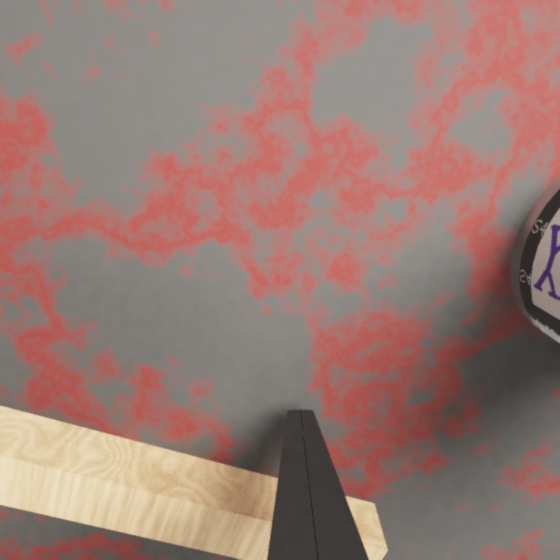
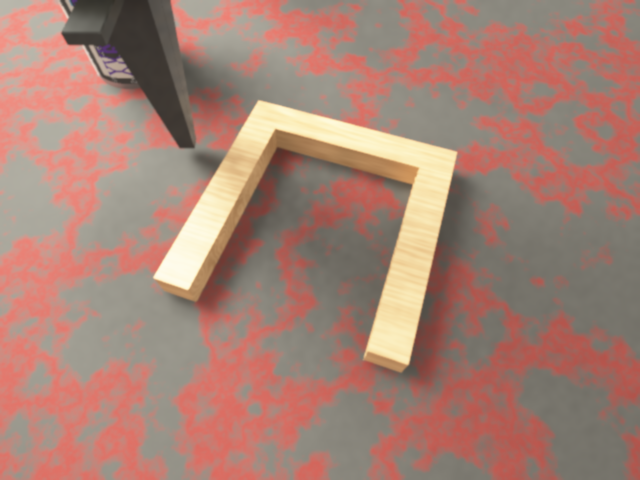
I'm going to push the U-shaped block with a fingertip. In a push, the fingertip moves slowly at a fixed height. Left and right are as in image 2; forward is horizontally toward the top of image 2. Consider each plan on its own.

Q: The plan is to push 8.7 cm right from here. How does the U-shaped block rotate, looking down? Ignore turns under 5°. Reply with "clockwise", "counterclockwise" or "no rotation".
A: clockwise

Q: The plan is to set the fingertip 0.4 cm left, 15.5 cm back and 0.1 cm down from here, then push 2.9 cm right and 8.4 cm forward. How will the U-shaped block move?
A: It slides, and turns clockwise by about 15° (seen from above).

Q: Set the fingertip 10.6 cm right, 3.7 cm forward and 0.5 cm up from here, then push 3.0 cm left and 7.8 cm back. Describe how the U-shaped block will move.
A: It slides, and turns counterclockwise by about 20° (seen from above).

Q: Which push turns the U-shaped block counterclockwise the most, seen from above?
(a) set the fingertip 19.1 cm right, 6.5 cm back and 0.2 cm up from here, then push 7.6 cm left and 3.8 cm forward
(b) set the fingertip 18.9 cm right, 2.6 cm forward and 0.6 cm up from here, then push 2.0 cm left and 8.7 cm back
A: (a)

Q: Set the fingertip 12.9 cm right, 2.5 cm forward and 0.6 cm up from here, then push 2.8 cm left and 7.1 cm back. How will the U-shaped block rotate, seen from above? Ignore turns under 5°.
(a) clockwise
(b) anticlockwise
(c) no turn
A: c

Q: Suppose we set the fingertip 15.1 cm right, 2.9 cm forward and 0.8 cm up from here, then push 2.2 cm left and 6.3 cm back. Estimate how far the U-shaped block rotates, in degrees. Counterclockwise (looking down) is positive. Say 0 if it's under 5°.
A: -10

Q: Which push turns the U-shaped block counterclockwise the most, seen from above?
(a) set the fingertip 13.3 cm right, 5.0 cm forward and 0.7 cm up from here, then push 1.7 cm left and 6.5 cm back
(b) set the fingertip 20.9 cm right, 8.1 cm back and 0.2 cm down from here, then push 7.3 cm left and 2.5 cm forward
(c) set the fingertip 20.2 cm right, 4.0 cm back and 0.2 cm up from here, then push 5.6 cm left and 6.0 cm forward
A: (c)

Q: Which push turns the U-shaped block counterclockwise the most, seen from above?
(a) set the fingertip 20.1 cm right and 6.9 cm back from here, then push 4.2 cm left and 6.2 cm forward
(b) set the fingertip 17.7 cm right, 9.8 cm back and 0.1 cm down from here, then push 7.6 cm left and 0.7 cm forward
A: (a)

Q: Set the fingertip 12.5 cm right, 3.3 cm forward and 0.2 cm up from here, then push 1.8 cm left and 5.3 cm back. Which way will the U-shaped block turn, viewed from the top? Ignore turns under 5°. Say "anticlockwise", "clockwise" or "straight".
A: straight

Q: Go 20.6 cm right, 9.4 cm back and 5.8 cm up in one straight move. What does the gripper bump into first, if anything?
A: The U-shaped block

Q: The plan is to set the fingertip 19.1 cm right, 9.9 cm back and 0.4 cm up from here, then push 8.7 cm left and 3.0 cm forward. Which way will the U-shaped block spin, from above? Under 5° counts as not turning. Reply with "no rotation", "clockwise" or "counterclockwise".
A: clockwise

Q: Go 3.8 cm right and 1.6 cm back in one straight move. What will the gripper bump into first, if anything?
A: The U-shaped block
